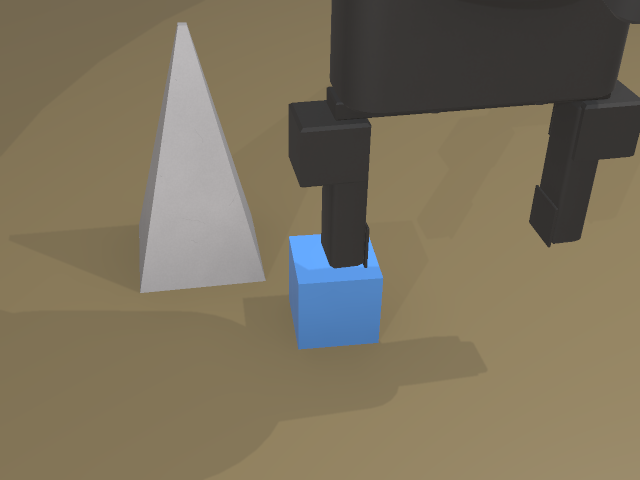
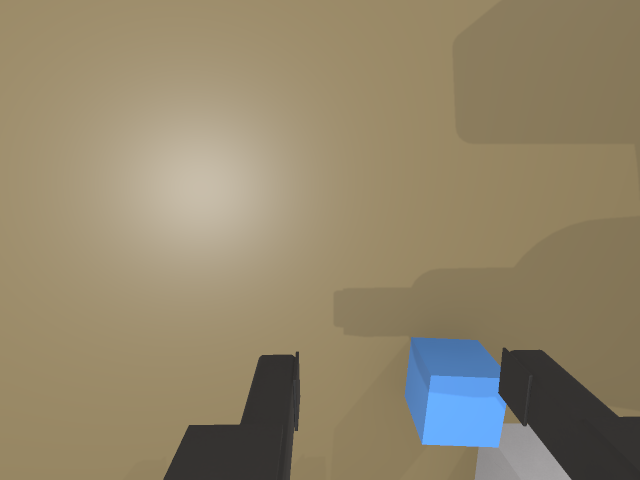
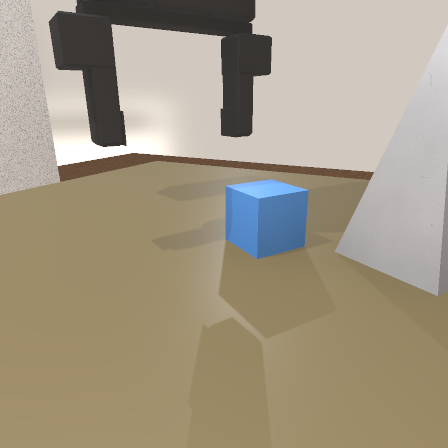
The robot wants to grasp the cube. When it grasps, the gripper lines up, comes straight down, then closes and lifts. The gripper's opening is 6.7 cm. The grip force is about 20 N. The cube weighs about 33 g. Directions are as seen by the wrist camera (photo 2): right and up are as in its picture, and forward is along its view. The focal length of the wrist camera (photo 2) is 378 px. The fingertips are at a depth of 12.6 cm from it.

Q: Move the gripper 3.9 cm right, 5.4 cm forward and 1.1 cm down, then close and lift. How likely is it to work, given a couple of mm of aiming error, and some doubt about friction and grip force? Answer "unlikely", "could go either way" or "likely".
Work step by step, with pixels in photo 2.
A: Open fingertips: [386, 356] and [527, 353]
Their height above the table: 0.9 cm
Way in: clear.
The fingers overlap it by 2.4 cm from their tips.
Width at the pads: 3.3 cm
Once gripped, the pads press on it head-on.
Weight: about 33 g
Center of mass: [451, 388], 1.3 cm horizontally from the middle of where it's gripped
The pads can hold that.
Answer: likely
